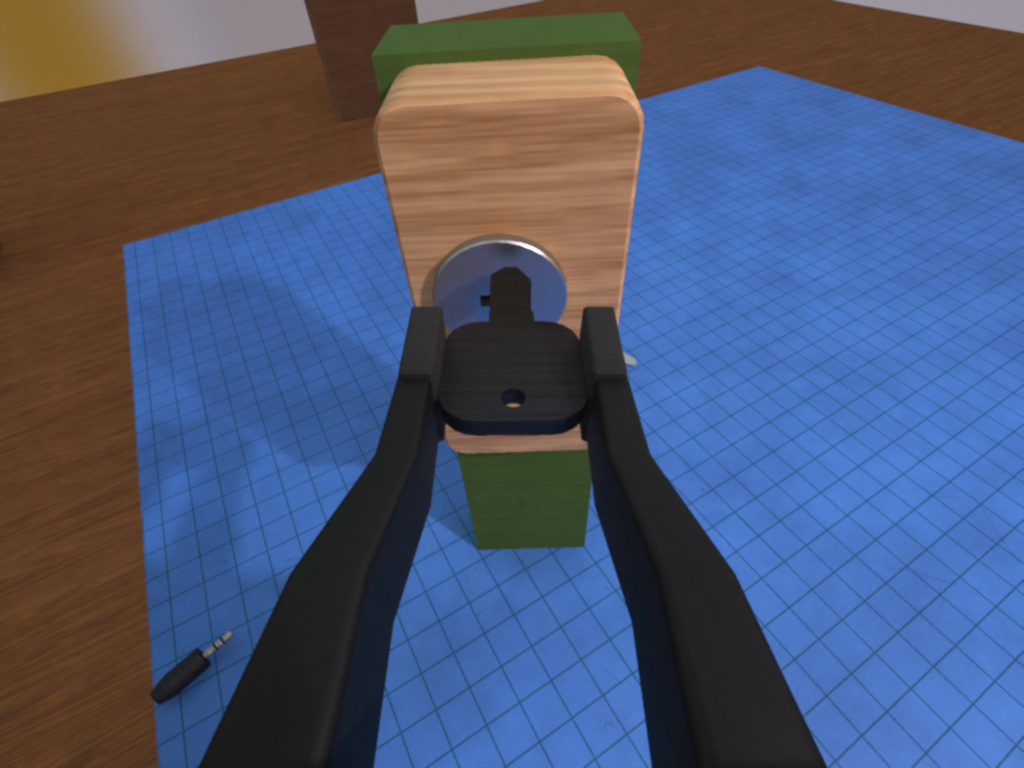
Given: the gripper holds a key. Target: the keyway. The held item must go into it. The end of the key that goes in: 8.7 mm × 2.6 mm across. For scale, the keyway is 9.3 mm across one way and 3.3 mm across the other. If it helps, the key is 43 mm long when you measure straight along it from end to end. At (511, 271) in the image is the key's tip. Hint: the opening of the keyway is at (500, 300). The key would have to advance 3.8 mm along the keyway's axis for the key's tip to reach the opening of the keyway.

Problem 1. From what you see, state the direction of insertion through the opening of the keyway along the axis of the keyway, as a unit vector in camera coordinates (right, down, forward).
[-0.01, -0.72, 0.70]

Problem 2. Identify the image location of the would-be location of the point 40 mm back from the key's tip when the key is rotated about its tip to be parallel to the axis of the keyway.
(511, 416)

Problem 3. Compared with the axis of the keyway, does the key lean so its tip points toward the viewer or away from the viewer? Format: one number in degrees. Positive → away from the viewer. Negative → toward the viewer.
1

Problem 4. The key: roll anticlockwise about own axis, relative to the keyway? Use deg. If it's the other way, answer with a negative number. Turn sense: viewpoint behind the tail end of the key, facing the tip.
-3

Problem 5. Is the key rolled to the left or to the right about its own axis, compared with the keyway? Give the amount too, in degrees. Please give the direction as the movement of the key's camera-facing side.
Right, 3 degrees

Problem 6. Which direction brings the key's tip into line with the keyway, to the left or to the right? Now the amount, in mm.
Left, 2.4 mm

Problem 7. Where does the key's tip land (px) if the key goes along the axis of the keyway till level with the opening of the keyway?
(511, 261)

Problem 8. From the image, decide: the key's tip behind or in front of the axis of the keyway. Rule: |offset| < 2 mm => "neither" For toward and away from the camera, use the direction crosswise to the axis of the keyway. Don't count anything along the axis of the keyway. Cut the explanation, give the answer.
In front

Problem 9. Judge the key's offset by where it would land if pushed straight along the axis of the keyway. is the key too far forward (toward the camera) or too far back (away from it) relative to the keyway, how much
too far forward, 10.7 mm

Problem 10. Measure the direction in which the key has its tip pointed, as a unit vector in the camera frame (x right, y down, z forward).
[-0.01, -0.70, 0.72]
